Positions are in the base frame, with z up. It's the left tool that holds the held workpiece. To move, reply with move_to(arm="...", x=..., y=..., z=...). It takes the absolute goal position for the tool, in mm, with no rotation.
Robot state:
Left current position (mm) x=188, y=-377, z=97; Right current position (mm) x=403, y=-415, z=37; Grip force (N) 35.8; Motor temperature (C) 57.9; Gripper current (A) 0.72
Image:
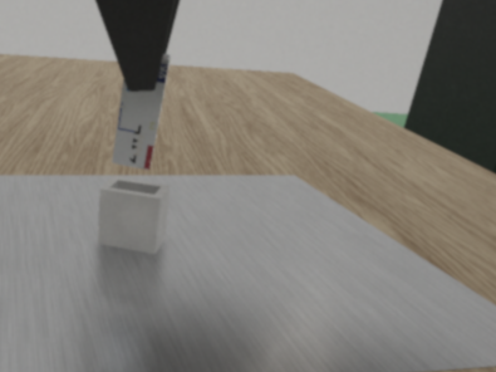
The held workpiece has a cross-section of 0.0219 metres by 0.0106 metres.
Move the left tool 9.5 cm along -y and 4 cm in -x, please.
move_to(arm="left", x=148, y=-472, z=97)
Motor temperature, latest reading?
57.9 C
